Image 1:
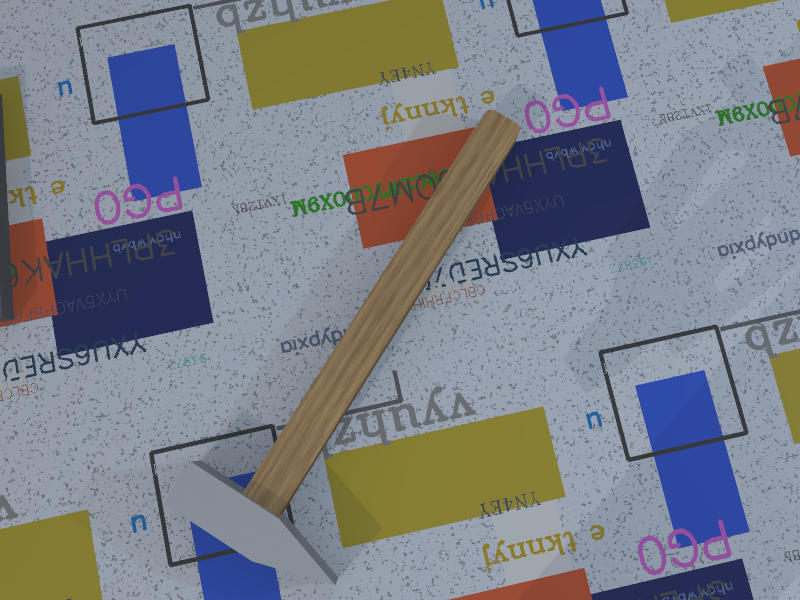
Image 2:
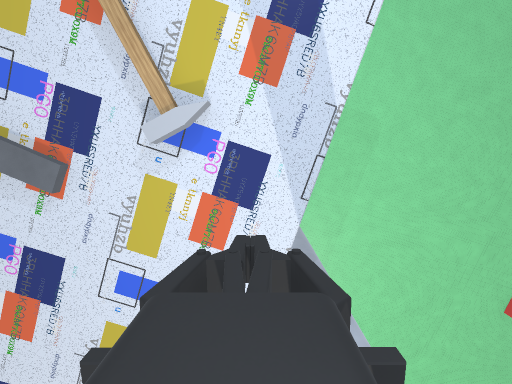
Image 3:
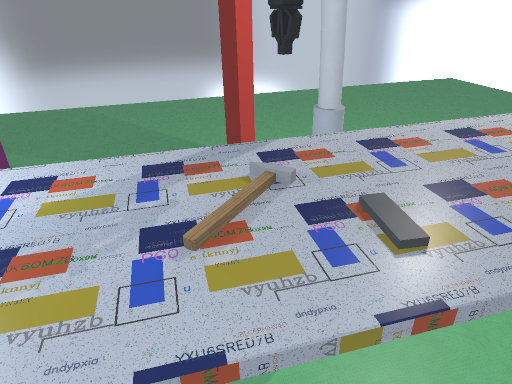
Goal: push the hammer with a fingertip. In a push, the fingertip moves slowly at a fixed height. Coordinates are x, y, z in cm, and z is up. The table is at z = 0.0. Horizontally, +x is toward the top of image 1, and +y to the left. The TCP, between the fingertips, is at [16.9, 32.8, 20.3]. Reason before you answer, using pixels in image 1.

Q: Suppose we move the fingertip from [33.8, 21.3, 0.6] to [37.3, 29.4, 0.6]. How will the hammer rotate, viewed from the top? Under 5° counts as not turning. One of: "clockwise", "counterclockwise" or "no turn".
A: Center of mass: [265, 488]
Path: [411, 471] to [256, 402]
Looking along the push, its line passes 3.7 cm right of the center of mass.
Pushing on the right turns it counterclockwise.
Answer: counterclockwise
